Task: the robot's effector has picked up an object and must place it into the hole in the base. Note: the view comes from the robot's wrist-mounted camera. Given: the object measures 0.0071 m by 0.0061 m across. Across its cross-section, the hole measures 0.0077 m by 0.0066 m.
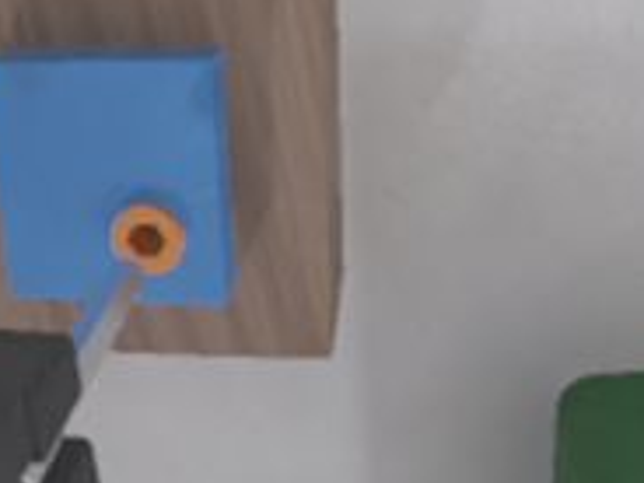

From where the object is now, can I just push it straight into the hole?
Yes. It's lined up and straight, so push it straight in.
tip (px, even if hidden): (128, 273)
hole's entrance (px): (146, 240)
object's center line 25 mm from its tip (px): (84, 349)
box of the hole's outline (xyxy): [126, 223, 165, 257]
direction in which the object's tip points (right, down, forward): [0.00, -0.28, 0.96]
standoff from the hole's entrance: 13.6 mm
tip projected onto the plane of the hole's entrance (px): (147, 240)
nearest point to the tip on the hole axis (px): (126, 273)
